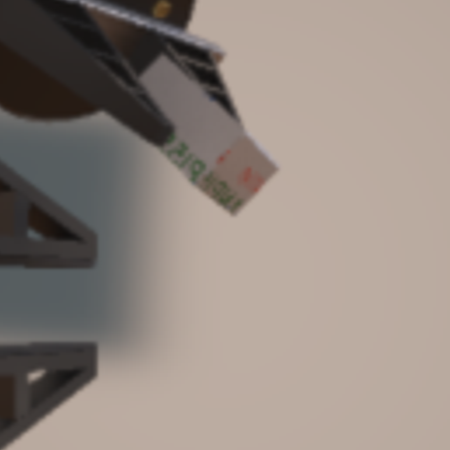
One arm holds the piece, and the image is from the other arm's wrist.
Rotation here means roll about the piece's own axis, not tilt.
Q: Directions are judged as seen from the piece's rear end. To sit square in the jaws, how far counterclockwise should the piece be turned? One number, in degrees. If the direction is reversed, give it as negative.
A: -19
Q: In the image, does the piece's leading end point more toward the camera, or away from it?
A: Toward
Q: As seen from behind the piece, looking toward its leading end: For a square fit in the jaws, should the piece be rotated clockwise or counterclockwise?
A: Clockwise
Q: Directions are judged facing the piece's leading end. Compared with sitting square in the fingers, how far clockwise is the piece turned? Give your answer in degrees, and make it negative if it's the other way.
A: 19
